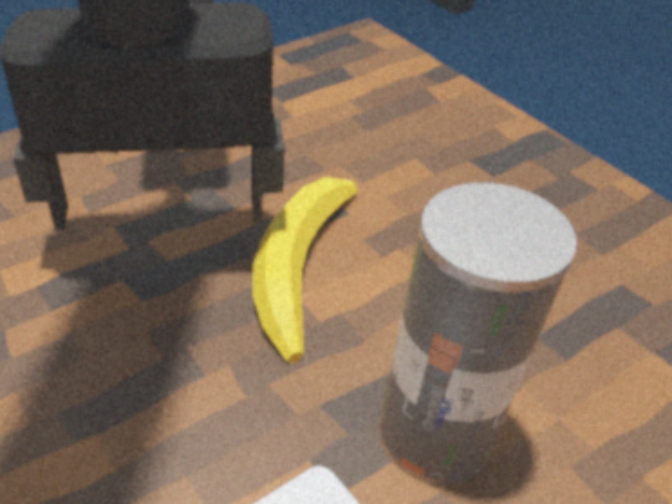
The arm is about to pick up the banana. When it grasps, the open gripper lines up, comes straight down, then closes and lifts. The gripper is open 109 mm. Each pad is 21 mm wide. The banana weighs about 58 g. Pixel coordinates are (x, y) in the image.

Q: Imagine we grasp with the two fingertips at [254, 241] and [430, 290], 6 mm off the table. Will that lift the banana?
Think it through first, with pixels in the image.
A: Way in: clear.
The fingers overlap it by 18 mm from their tips.
Width at the pads: 29 mm
Once gripped, the pads press on it about 5° from head-on.
Weight: about 58 g
Center of mass: [294, 247], 6 mm horizontally from the middle of where it's gripped
The pads can hold that.
Answer: Yes.
